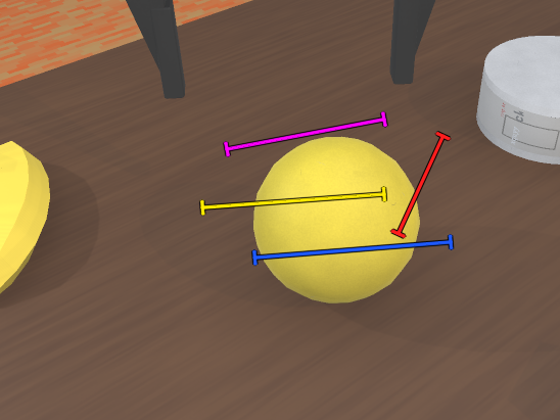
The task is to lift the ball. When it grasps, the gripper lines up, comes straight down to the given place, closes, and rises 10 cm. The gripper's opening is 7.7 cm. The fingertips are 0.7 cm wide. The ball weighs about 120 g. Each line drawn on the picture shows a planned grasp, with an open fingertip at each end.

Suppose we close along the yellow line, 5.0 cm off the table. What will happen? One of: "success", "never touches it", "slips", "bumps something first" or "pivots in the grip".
bumps something first
